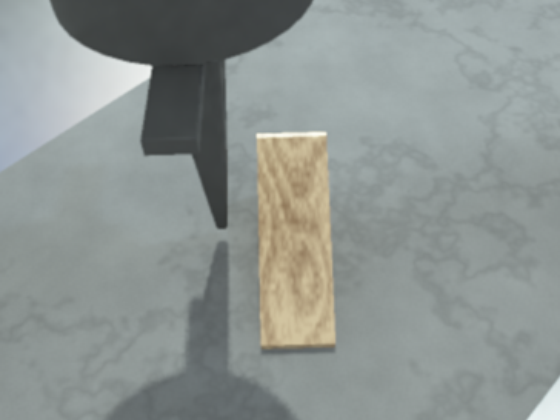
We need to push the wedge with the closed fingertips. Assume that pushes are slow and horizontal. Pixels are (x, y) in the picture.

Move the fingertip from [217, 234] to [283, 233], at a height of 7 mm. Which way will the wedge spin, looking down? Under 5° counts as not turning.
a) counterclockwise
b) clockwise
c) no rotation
c
